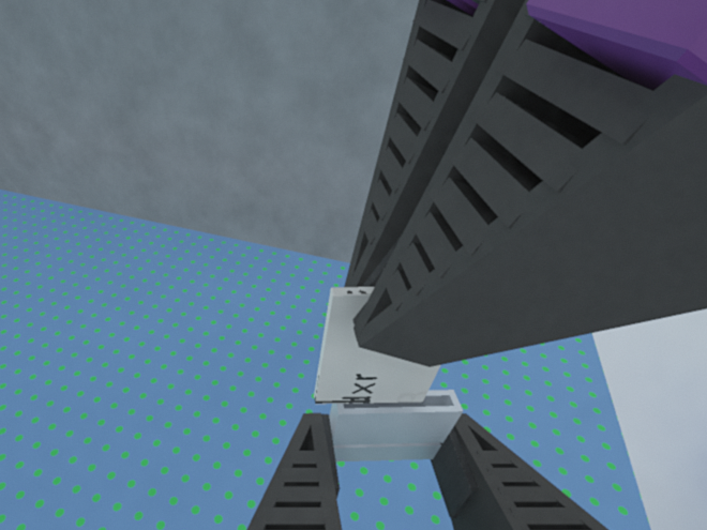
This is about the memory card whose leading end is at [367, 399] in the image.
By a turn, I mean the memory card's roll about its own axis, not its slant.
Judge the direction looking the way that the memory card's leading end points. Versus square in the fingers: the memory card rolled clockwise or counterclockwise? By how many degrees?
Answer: 0 deg
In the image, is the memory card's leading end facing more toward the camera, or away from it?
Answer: away
